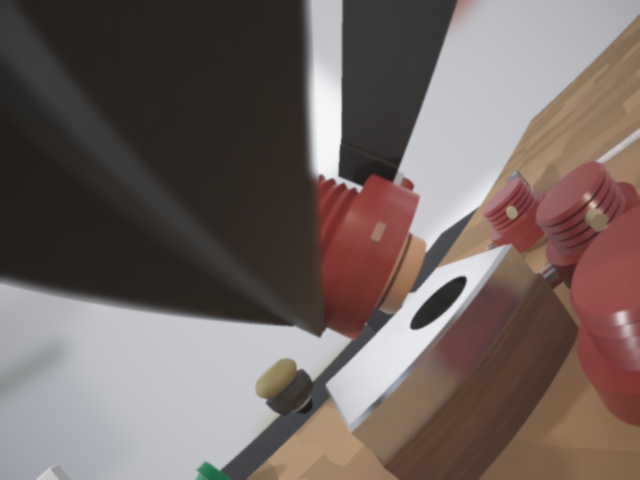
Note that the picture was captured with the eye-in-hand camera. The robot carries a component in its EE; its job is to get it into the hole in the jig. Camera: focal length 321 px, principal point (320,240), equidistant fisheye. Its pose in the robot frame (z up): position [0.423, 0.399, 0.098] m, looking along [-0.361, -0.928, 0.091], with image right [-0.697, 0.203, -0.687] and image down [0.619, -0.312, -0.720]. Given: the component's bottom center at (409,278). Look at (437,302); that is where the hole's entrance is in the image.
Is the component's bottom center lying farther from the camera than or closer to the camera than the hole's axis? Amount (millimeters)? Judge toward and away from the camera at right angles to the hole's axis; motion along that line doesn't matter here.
closer, 15 mm

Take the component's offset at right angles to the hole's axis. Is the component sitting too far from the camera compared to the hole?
No

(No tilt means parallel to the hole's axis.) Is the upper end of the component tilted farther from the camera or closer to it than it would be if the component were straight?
farther

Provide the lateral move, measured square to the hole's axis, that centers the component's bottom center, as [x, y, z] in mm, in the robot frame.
[-8.7, -12.6, 0.0]

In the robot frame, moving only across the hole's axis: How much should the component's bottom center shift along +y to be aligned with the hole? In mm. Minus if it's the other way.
-13

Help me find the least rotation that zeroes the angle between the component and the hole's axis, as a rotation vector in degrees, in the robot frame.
[-13, -18, 0]

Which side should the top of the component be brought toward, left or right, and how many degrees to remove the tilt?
Right, 22°
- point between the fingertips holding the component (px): (332,246)
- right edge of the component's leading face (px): (425,242)
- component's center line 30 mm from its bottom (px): (336,244)
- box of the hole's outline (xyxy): [409, 275, 467, 330]
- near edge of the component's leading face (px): (413,283)
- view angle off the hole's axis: 73°
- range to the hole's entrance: 13.9 cm
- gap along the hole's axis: 19 mm
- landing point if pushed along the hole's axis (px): (442,313)
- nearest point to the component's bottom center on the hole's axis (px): (408,270)
